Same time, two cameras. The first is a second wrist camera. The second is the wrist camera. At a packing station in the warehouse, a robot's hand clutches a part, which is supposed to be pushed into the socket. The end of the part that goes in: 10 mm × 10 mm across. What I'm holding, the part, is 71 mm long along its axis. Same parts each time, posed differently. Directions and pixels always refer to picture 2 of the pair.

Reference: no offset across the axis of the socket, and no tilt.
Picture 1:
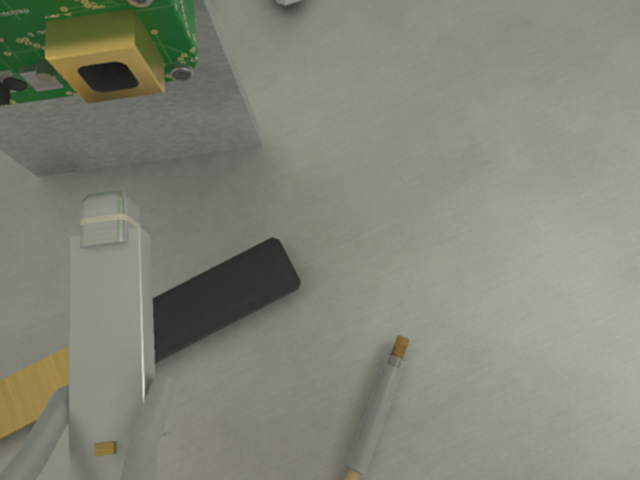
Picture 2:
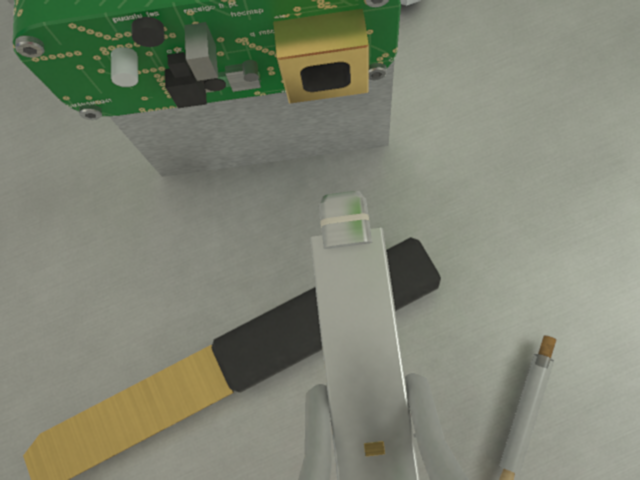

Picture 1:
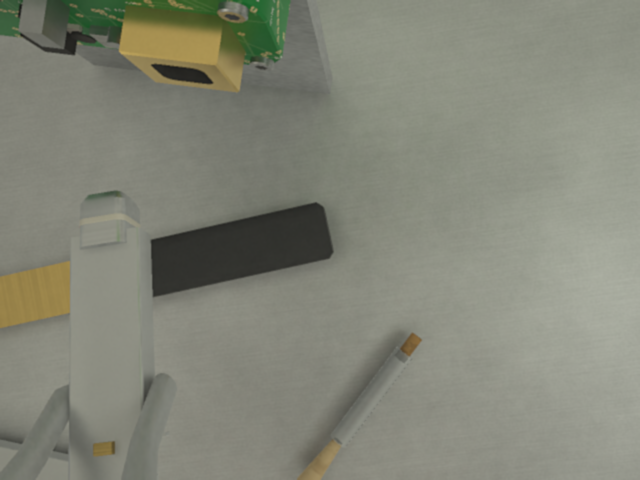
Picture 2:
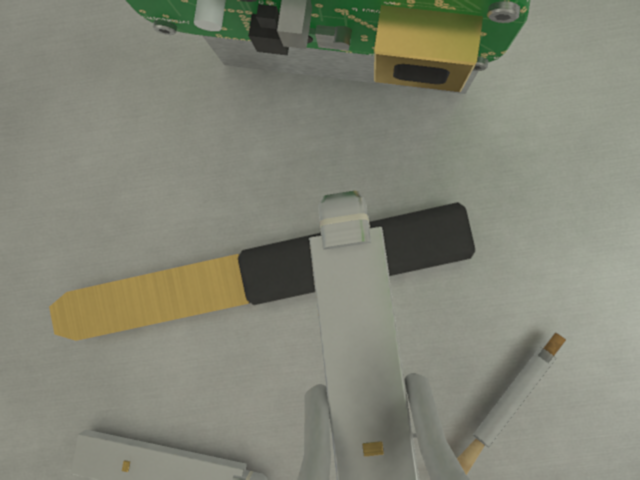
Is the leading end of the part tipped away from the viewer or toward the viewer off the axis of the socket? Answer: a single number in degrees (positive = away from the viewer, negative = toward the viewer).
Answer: 15

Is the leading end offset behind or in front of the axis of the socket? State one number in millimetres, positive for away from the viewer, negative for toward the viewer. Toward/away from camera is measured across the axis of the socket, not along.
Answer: 2.9

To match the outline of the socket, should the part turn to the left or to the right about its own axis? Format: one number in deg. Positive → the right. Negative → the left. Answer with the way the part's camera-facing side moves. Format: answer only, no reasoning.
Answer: 4

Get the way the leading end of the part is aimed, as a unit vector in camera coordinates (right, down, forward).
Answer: [-0.11, -0.95, 0.28]

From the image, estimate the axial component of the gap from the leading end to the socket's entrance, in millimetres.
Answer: 28.0

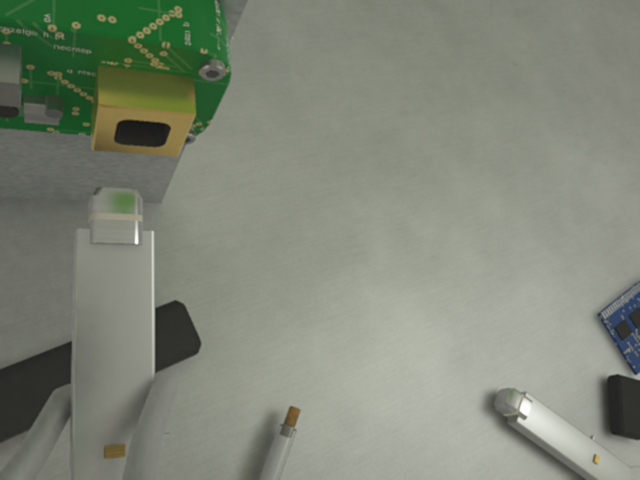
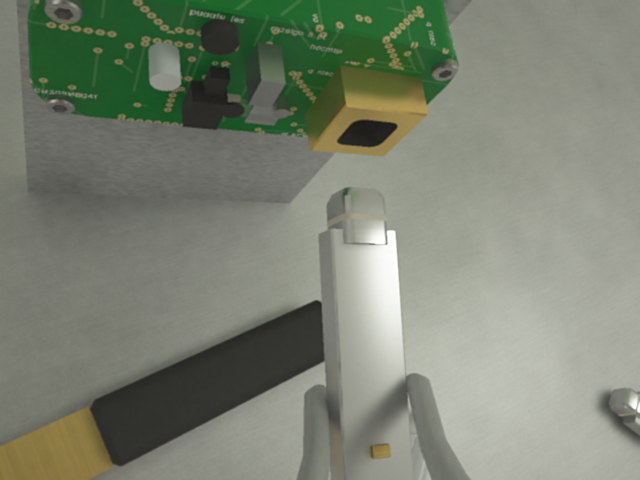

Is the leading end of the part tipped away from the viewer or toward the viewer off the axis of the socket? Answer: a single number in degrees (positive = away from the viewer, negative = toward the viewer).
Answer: -8

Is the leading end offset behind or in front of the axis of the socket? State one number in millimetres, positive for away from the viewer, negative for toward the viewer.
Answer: -4.1

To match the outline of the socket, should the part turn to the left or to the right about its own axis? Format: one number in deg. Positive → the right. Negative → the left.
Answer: -1

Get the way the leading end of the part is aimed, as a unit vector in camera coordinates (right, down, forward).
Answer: [-0.05, -0.98, 0.18]

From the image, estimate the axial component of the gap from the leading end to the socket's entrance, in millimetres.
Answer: 15.1

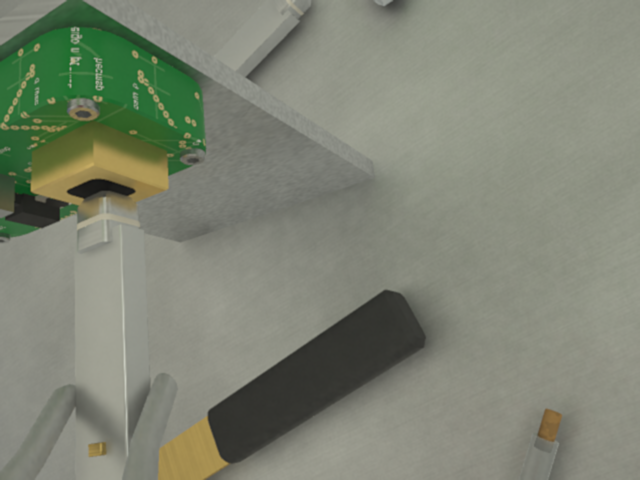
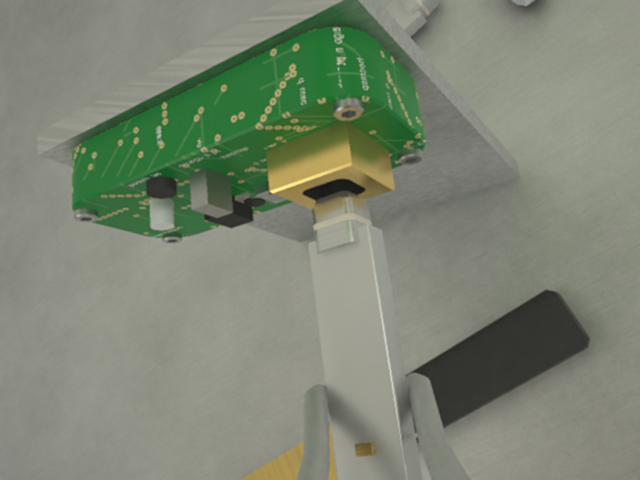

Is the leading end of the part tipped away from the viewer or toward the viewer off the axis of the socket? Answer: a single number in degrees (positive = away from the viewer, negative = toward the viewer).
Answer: 0

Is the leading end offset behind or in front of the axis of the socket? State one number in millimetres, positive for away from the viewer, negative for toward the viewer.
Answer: 1.5

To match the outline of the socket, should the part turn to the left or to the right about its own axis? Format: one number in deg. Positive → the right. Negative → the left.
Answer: 1

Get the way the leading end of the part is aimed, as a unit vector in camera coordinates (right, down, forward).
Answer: [-0.12, -0.95, 0.29]

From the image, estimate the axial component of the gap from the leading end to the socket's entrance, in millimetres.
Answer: 1.5

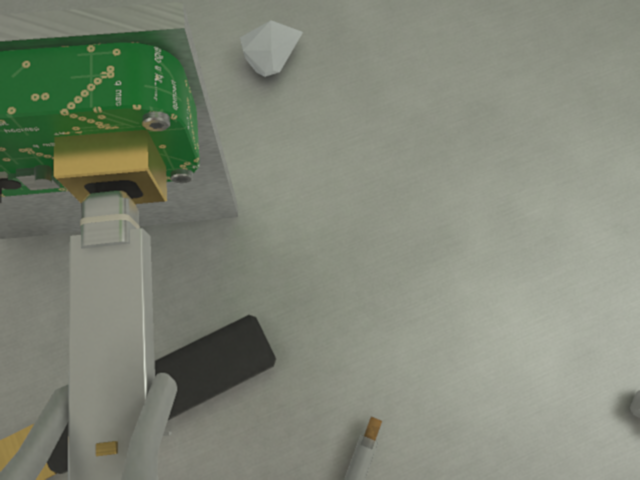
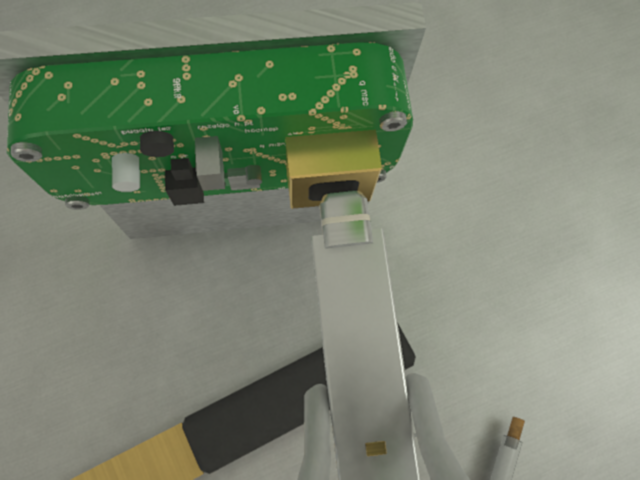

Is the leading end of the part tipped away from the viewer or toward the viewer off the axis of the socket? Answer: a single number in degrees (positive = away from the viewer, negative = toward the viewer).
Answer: 0

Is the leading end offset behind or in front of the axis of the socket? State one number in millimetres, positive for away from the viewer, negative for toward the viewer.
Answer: -6.4

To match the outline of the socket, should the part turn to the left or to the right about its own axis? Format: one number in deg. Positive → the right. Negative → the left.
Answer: 3

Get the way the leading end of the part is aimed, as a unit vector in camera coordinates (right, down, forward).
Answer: [-0.11, -0.95, 0.28]

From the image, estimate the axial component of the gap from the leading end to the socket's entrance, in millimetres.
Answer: 4.6
